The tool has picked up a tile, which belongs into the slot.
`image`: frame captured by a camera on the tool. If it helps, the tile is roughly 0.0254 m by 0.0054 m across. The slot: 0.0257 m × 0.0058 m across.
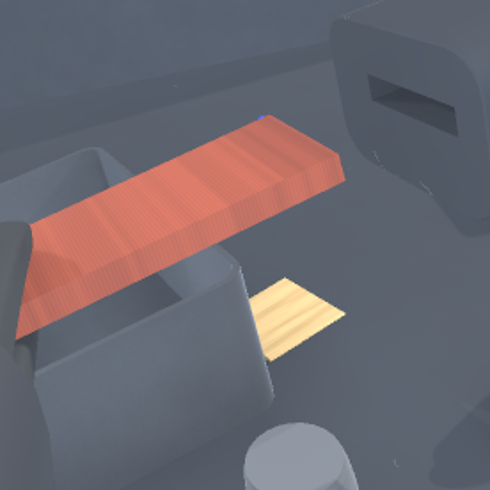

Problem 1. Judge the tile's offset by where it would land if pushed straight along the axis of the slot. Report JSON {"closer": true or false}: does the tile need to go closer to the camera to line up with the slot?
{"closer": true}
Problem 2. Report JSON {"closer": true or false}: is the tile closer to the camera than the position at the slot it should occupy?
{"closer": false}
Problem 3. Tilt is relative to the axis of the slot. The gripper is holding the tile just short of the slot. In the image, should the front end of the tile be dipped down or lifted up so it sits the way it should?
down
